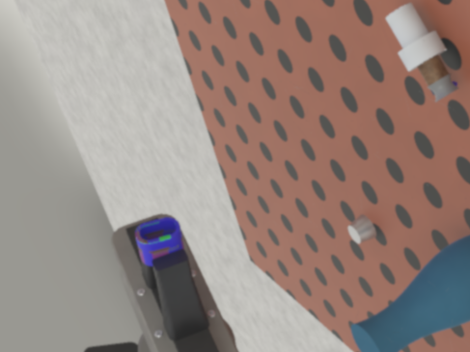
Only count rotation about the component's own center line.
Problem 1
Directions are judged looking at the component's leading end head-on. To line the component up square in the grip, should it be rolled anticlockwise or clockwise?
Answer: Anticlockwise
